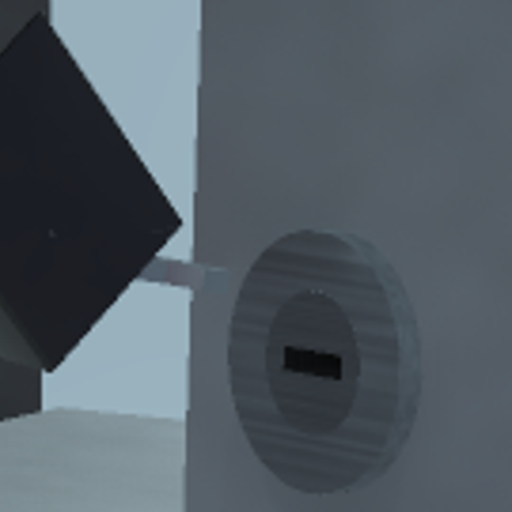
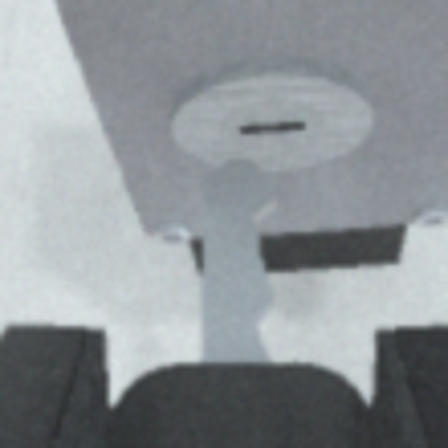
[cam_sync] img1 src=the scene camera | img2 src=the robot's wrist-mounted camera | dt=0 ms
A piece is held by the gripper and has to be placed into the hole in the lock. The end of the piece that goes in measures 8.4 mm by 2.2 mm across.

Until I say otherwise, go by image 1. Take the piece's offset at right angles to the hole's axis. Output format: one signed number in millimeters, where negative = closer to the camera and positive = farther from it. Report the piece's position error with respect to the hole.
2.7

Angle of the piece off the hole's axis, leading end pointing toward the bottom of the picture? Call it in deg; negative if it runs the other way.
9

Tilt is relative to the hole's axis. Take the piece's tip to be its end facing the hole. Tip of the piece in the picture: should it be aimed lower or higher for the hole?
higher
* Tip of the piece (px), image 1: (221, 280)
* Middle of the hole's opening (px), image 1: (312, 362)
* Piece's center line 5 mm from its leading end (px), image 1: (182, 274)
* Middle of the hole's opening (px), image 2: (272, 127)
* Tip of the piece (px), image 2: (241, 163)
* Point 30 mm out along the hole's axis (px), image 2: (285, 349)
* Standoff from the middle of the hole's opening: 9.0 mm
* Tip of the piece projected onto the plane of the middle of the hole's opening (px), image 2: (238, 98)
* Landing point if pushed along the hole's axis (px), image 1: (290, 276)

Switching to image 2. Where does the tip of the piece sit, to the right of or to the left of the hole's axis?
Left

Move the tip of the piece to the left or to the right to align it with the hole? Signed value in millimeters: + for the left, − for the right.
-4.2
